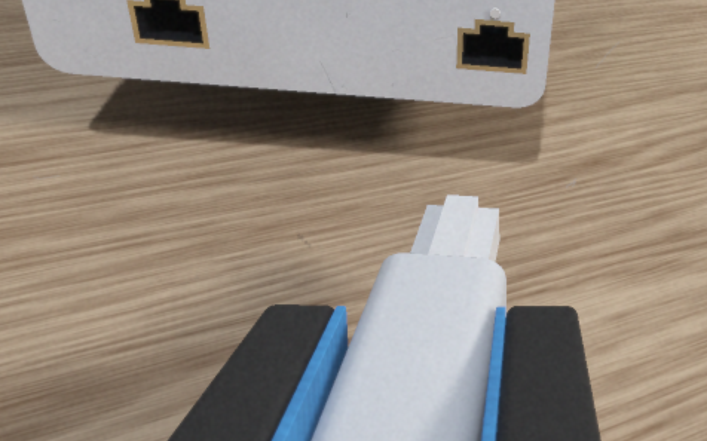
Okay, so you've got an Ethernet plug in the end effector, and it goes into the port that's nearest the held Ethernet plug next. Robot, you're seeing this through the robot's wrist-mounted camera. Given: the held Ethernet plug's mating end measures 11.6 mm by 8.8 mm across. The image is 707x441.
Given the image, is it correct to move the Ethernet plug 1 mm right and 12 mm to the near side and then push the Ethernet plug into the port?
No. Swing the Ethernet plug's tail end 5° right, pivoting on its leading end. Turn it 4° clockwise, as seen from its tail end. Then make that move, and guide it straight in.
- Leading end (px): (464, 221)
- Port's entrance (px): (492, 51)
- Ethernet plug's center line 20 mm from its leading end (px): (437, 318)
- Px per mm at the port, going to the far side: 4.3
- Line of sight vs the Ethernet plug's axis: 42°
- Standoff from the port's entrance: 37 mm
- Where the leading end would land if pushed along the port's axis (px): (482, 98)
